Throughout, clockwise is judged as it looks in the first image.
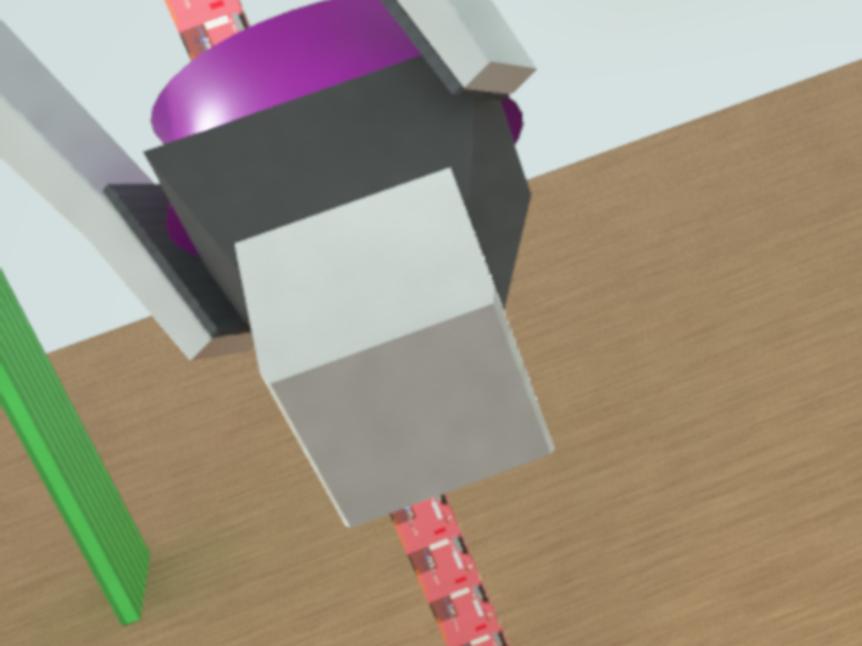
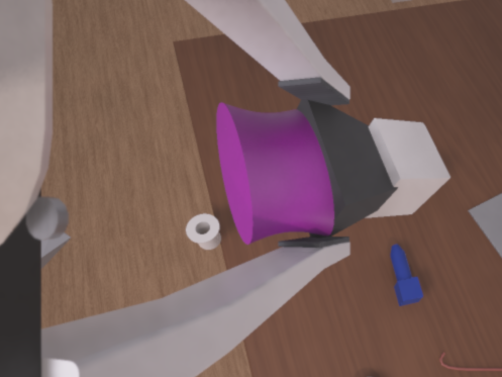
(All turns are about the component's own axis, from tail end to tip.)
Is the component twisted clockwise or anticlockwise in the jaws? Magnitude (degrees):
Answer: 31° clockwise
